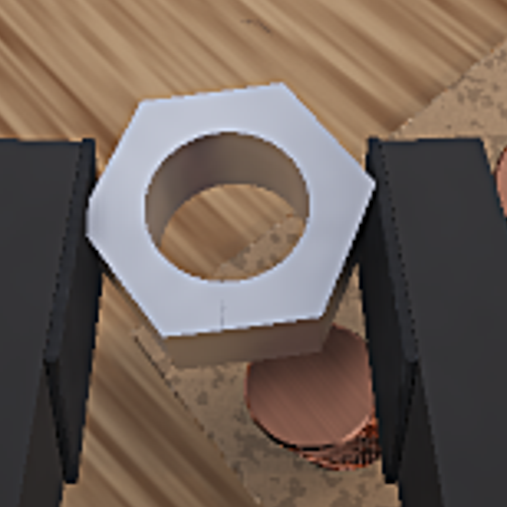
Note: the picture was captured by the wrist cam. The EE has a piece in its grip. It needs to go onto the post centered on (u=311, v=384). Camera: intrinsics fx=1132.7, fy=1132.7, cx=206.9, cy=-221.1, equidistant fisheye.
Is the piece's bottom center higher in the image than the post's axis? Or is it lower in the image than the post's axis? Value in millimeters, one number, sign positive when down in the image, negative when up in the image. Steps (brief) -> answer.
Bottom at (234, 251), post at (311, 384)
Gap along the axis ≈ 9.6 mm
Pushed straight on, it lands at (248, 270)
Its miss has a component of 117.1 px up in the image
Scale that way ≈ 8.38 px/mm
Offset = 117.1 / 8.38 = 14.0 mm
Final answer: -14.0
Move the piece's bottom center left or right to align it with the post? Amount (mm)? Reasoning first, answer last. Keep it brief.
Bottom at (234, 251), post at (311, 384)
Gap along the axis ≈ 9.6 mm
Pushed straight on, it lands at (248, 270)
Its miss has a component of 60.4 px left
Scale that way ≈ 8.79 px/mm
Offset = 60.4 / 8.79 = 6.9 mm
Final answer: right, 6.9 mm
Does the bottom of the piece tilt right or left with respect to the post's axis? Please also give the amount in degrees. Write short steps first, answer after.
Bottom at (234, 251)
10 mm back along its center line: (228, 218)
If it were straight, that would be at (218, 227)
The difference has a component of 10.7 px right
At about 9.85 px/mm, that's 10.7 / 9.85 = 1.1 mm
Its top leans asin(1.1 / 10) = 6° that way, so its bottom points left
Final answer: left, 6 deg
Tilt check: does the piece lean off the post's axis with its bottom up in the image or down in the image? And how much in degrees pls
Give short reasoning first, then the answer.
Bottom at (234, 251)
10 mm back along its center line: (228, 218)
If it were straight, that would be at (218, 227)
The difference has a component of 9.2 px up in the image
At about 9.38 px/mm, that's 9.2 / 9.38 = 1.0 mm
Its top leans asin(1.0 / 10) = 6° that way, so its bottom points down in the image
Final answer: down, 6 deg
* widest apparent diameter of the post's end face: 130 px
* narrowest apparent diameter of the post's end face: 122 px
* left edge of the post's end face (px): (246, 387)
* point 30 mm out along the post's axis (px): (275, 342)
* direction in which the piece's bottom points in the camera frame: [0.08, 0.69, 0.72]
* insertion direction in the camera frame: [0.19, 0.61, 0.77]
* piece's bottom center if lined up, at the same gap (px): (301, 373)
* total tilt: 8 deg
